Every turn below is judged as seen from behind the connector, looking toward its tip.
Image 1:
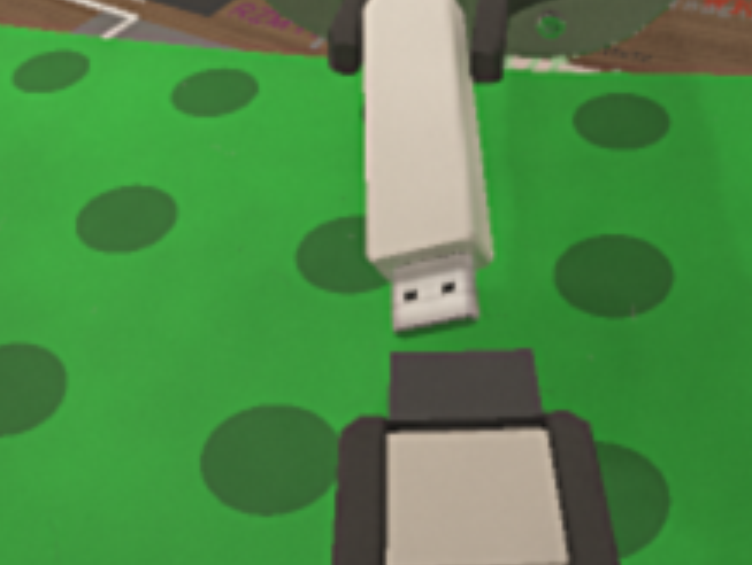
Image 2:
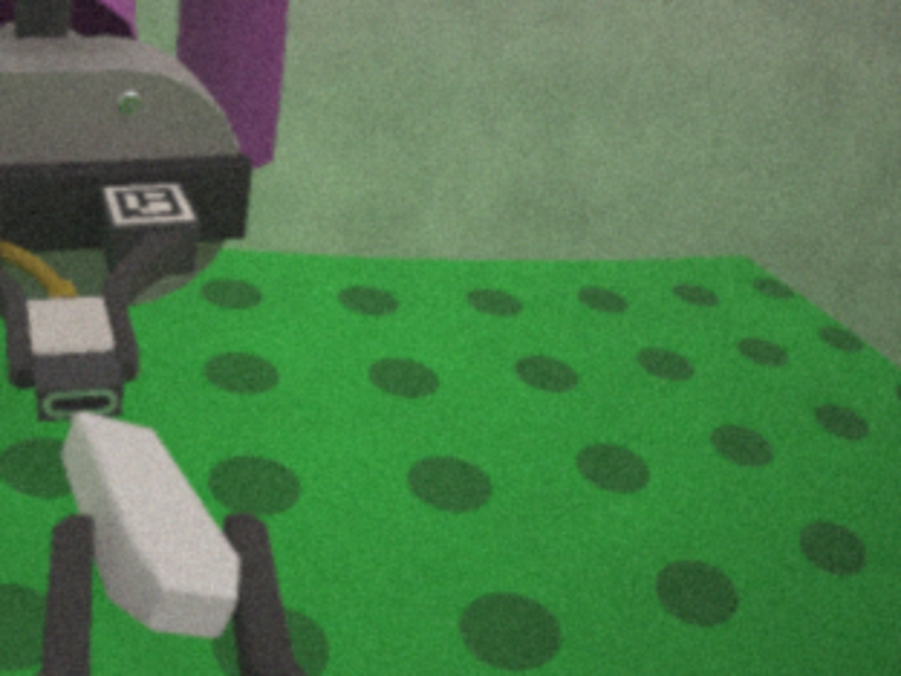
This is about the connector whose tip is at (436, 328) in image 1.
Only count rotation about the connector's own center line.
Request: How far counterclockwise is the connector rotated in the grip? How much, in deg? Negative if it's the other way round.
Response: -19
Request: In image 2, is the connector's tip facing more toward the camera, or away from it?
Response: away
